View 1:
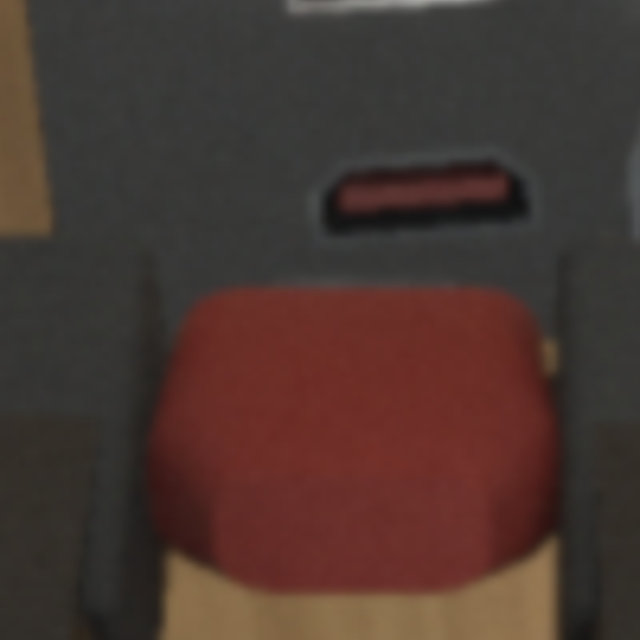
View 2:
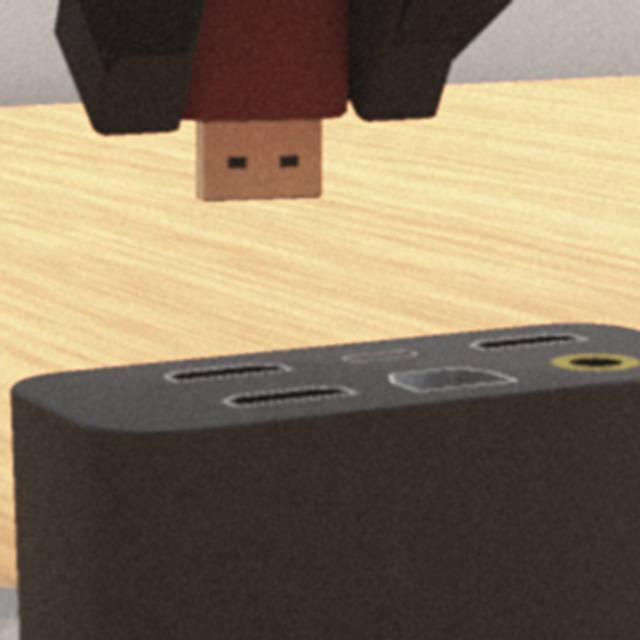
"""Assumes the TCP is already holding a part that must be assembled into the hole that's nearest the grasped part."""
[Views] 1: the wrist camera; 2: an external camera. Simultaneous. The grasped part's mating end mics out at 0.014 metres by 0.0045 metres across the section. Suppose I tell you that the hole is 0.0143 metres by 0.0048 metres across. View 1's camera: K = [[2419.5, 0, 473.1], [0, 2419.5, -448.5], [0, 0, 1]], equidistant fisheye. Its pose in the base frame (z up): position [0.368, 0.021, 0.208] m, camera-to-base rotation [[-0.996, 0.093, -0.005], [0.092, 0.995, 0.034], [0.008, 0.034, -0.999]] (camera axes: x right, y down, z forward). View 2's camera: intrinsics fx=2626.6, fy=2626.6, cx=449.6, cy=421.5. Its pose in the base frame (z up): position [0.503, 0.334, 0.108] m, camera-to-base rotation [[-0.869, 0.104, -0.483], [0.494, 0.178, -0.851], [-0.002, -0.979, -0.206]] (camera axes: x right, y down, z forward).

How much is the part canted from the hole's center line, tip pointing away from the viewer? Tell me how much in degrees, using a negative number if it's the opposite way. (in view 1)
0

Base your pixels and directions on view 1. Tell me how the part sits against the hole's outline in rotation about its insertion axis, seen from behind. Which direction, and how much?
Clockwise, 5 degrees

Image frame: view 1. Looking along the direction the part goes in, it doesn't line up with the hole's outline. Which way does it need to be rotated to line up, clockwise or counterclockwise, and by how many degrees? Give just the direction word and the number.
counterclockwise 5

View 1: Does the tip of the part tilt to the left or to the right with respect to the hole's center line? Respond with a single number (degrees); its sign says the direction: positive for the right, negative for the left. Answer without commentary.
-1

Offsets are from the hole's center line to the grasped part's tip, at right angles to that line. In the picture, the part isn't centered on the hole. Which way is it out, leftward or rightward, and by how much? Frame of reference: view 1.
Leftward, 3.3 mm

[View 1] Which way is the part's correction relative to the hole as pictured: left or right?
Right
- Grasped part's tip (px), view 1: (363, 313)
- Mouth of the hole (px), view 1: (424, 196)
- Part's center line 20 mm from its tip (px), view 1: (356, 443)
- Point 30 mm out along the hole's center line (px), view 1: (417, 352)
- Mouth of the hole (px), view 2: (286, 396)
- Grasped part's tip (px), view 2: (256, 198)
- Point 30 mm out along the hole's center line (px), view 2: (282, 132)
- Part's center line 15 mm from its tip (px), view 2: (256, 62)
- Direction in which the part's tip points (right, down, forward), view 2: [-0.01, 0.98, 0.20]
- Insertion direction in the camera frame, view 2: [0.00, 0.98, 0.21]
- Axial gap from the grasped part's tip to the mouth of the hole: 22.8 mm
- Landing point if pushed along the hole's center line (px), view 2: (259, 398)
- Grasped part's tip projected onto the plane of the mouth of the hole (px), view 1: (375, 200)
